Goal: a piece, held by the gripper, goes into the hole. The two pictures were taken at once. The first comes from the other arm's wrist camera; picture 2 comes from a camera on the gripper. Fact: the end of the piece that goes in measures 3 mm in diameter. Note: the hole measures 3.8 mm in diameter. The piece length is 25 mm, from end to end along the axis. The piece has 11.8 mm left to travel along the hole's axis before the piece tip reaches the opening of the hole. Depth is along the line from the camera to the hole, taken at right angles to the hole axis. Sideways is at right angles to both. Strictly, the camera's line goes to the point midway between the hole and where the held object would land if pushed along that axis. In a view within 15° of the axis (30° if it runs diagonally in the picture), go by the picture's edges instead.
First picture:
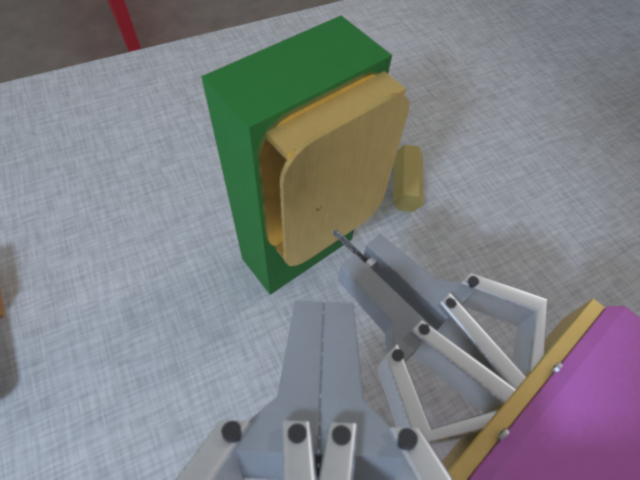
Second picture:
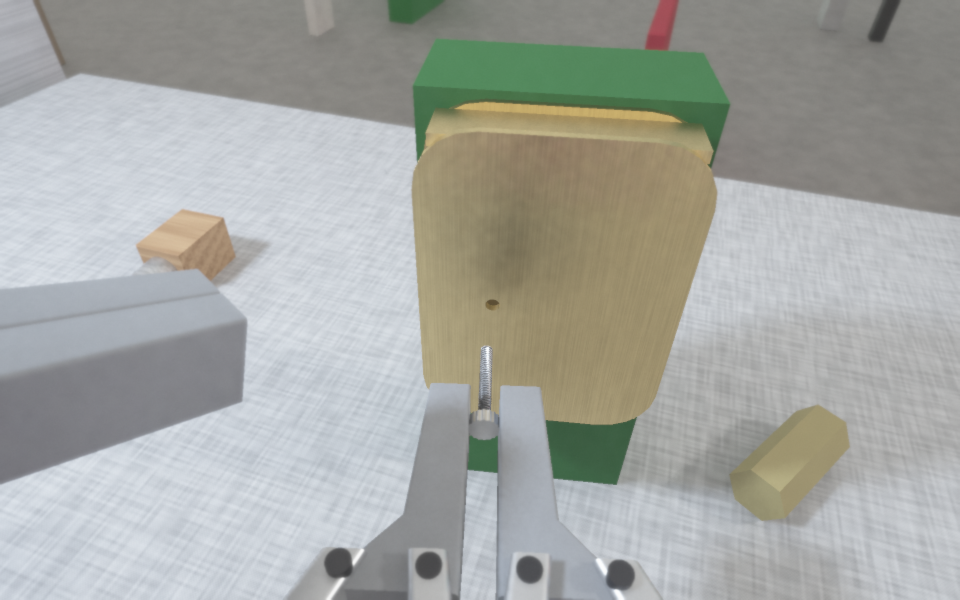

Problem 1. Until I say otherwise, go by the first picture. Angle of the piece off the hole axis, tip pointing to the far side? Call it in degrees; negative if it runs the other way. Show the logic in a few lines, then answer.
If it were straight, the piece would be seen about 68° from end-on
It's seen about 70° from end-on
Its tail end leans 70 - 68 = 2° to the far side, so its tip points to the near side
Answer: -2

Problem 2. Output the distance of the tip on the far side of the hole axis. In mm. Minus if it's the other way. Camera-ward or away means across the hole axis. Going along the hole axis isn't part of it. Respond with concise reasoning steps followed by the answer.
The first picture: tip at (334, 231), hole at (319, 208)
The second picture: tip at (486, 349), hole at (492, 305)
Let g be the gap along the axis, d the offset away from the first picture's camera, and s the offset to the right in the first picture
s ≈ -2.1 mm
In the first picture it looks 12.3 mm out along the axis: 0.91 g + 0.42 d = 12.3
In the second picture it looks 0.0 mm across the axis (right is positive): 0.48 d + 0.88 s = 0.0
Solving: g = 11.7 mm, d = 3.9 mm
Answer: +3.9

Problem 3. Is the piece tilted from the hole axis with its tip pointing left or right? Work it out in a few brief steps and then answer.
Tip at (334, 231)
20 mm back along its center line: (364, 260)
If it were straight, that would be at (362, 262)
The difference has a component of 2.9 px right
At about 2.26 px/mm, that's 2.9 / 2.26 = 1.3 mm
Its tail end leans asin(1.3 / 20) = 4° that way, so its tip points left
Answer: left

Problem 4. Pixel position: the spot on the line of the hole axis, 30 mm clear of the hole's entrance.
(361, 254)

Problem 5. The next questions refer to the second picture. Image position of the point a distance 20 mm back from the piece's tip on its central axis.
(484, 412)

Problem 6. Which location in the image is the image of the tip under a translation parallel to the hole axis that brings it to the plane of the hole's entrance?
(491, 317)

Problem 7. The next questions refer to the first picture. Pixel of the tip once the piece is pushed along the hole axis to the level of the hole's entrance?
(318, 213)
